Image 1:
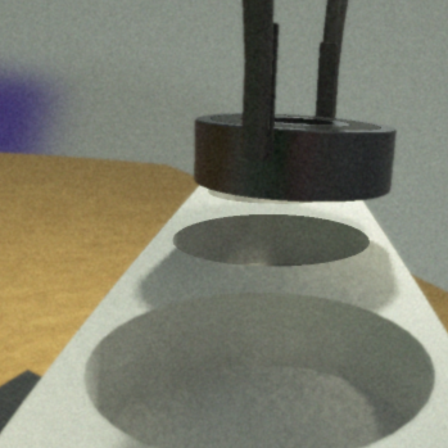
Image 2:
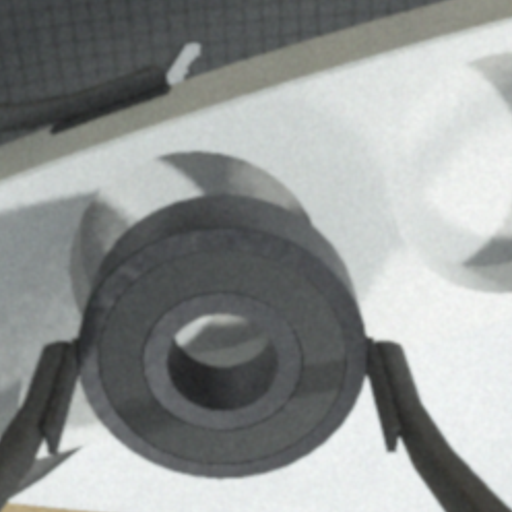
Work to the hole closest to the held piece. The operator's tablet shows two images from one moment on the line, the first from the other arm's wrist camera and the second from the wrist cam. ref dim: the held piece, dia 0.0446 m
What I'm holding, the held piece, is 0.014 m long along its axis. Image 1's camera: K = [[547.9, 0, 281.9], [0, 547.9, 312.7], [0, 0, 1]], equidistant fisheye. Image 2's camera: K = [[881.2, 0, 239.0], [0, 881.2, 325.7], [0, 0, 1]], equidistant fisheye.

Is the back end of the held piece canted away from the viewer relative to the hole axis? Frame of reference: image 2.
Yes
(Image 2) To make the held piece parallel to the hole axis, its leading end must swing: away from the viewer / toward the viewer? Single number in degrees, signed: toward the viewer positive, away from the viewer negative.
-2
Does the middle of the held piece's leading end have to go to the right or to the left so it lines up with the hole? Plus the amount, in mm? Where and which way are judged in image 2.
4.7 mm left
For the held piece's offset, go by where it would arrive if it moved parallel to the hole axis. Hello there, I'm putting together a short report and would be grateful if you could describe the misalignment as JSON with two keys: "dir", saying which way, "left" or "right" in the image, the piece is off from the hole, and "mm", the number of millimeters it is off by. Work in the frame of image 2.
{"dir": "right", "mm": 4.7}
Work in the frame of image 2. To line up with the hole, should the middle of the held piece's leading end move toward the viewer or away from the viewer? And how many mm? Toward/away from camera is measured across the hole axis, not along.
3.3 mm toward
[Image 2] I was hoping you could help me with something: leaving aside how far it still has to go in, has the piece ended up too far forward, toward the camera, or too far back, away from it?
back
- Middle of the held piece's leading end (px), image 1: (292, 179)
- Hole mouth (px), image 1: (271, 235)
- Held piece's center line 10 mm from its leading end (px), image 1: (295, 136)
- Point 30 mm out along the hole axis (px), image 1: (272, 103)
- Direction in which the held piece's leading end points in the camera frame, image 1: [-0.05, 0.91, 0.42]
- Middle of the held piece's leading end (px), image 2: (222, 322)
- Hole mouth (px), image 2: (195, 274)
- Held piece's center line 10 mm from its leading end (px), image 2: (222, 352)
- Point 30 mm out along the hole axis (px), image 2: (191, 353)
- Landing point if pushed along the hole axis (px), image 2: (222, 291)
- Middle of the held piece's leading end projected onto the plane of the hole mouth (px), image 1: (291, 232)
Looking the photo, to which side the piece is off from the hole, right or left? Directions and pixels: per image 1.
Right
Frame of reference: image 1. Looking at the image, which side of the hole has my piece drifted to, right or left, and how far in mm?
Right, 4.7 mm
